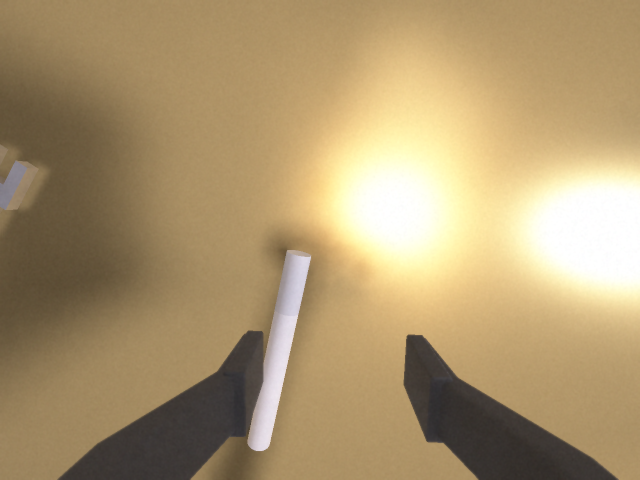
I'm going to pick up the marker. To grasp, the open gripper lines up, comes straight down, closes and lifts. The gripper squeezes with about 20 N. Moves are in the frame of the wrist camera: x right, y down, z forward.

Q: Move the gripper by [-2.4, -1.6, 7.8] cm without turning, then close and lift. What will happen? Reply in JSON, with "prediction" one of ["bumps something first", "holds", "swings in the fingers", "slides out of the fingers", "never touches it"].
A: {"prediction": "holds"}
